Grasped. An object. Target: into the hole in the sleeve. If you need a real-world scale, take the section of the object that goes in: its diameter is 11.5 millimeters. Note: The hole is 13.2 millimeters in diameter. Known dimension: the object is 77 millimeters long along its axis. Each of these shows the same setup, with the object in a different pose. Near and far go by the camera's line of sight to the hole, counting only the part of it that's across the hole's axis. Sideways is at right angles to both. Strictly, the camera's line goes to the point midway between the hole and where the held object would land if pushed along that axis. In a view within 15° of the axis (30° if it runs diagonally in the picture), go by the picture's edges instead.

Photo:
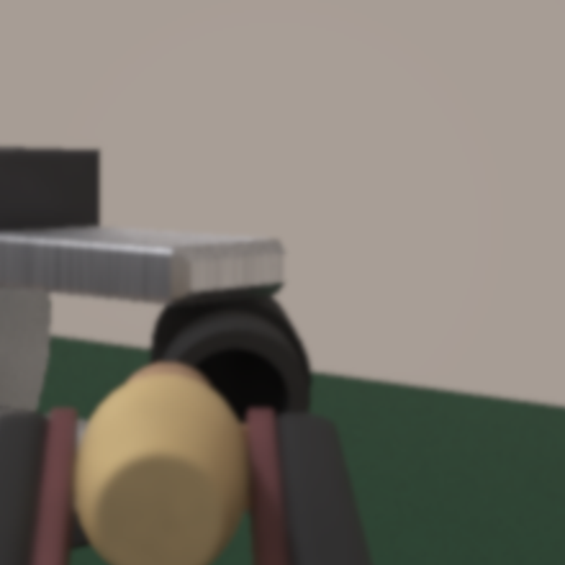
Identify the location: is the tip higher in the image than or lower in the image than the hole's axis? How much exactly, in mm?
Higher, 0.6 mm
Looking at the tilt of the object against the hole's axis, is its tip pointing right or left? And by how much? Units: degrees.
0°
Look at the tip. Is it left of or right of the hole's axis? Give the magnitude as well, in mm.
Left, 8.1 mm
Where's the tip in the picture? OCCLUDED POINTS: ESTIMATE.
(167, 412)
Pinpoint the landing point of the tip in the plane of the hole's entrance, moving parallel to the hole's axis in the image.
(167, 398)

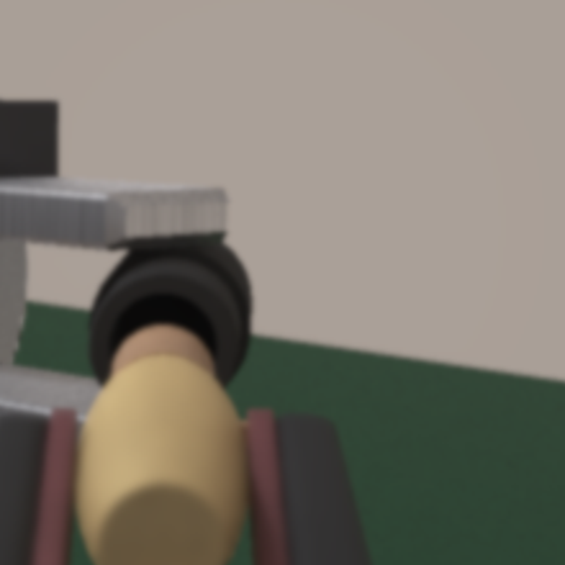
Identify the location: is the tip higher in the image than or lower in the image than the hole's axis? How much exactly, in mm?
Lower, 1.7 mm
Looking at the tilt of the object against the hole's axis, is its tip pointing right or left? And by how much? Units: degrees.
Left, 3°
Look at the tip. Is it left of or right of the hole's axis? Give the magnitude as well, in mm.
Right, 0.6 mm
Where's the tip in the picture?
(163, 375)
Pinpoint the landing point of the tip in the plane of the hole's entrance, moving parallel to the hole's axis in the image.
(168, 360)

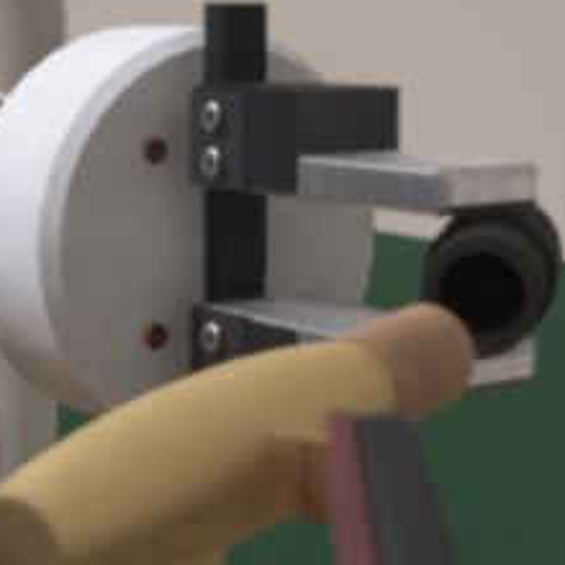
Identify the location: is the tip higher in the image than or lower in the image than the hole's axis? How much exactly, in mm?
Higher, 3.9 mm
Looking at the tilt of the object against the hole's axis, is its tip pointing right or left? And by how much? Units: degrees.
Right, 18°
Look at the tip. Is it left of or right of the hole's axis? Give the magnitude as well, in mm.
Left, 0.7 mm
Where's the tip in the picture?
(428, 354)
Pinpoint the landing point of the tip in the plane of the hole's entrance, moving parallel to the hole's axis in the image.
(476, 269)

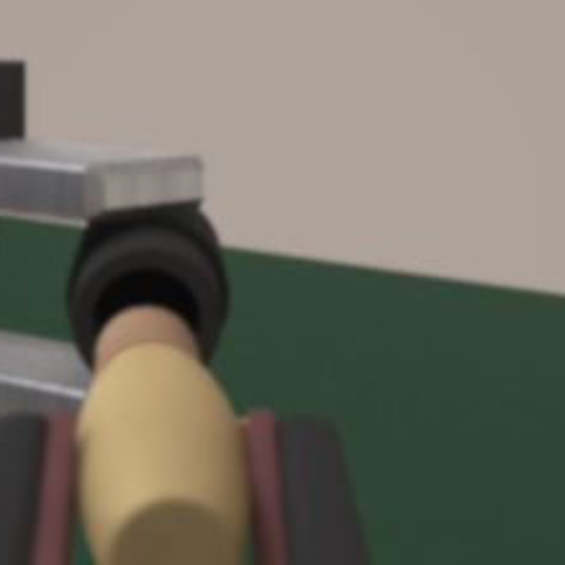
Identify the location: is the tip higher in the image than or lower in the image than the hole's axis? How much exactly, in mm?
Lower, 2.0 mm
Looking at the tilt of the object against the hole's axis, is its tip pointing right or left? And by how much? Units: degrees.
Left, 2°
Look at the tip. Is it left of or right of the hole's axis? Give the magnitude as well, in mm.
Right, 0.1 mm
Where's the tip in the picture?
(146, 356)
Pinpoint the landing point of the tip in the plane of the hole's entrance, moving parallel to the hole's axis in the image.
(147, 338)

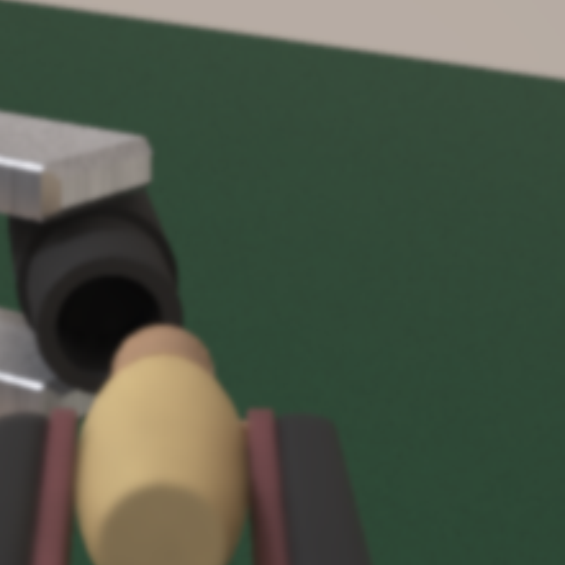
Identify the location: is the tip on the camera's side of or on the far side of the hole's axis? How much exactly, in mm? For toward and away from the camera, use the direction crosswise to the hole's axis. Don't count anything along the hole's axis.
Far side, 2.6 mm
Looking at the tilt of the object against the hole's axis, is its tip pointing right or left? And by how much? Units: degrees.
Right, 3°
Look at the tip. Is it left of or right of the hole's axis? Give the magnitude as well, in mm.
Right, 4.2 mm
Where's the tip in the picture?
(163, 375)
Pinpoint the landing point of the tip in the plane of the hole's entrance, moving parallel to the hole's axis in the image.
(149, 335)

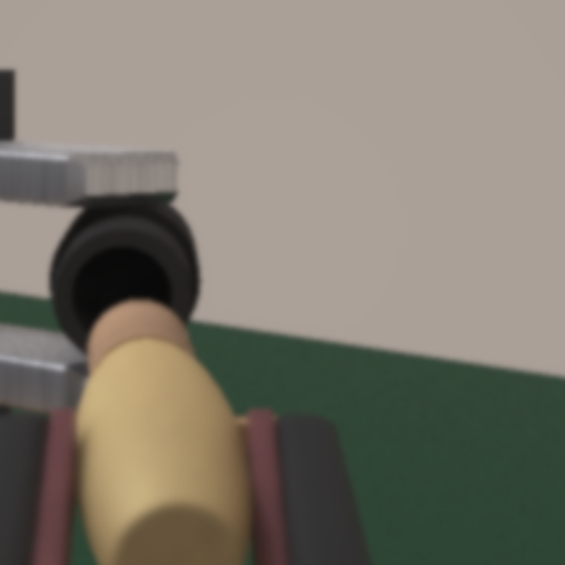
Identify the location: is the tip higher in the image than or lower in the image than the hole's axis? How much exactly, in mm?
Lower, 2.6 mm
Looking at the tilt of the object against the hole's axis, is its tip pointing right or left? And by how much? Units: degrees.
Left, 3°
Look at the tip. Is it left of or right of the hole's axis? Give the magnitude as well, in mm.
Right, 2.6 mm
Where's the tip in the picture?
(139, 350)
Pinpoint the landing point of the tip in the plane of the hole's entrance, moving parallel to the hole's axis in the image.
(142, 315)

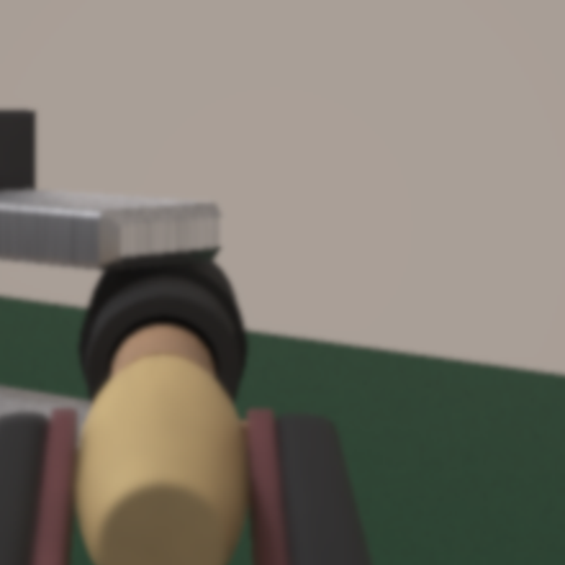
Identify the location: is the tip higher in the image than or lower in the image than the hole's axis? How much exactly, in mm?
0.0 mm
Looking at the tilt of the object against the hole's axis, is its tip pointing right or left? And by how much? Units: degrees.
0°
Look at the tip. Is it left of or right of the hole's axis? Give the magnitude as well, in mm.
0.0 mm
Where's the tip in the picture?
(163, 375)
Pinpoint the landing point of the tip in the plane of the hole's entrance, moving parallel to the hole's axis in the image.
(163, 371)

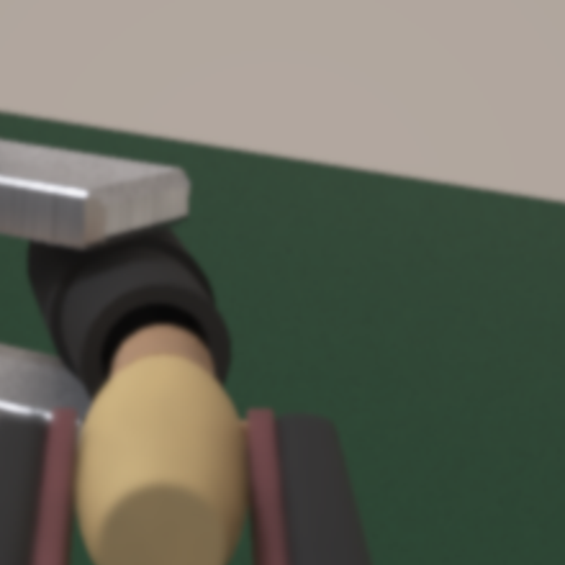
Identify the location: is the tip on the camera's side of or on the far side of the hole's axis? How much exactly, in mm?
Far side, 0.6 mm
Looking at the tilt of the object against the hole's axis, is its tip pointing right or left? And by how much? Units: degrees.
Right, 5°
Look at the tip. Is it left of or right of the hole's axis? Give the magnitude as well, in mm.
Left, 0.4 mm
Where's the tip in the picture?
(163, 375)
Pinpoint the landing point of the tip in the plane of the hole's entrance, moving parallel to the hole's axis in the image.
(155, 362)
